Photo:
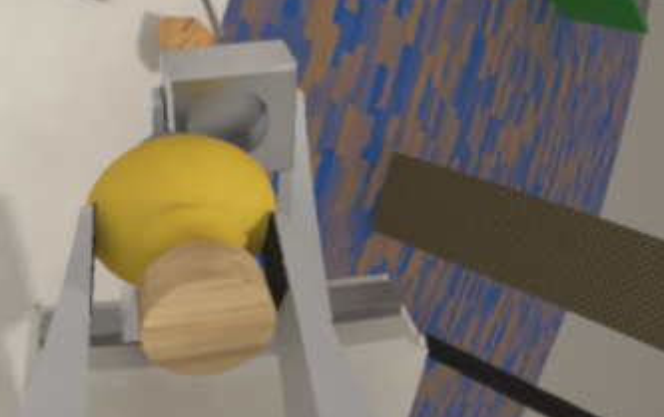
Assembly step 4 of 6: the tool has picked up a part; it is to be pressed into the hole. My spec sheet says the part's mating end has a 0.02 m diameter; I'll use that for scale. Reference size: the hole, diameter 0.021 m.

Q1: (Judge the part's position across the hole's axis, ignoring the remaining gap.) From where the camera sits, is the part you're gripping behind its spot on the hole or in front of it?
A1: Behind
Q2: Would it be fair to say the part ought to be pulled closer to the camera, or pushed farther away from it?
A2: pulled
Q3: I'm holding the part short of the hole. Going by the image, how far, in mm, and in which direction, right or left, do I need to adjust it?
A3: 17.4 mm, right
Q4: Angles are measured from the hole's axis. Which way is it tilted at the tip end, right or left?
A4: left
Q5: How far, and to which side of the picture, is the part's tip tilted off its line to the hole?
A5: 2° to the left
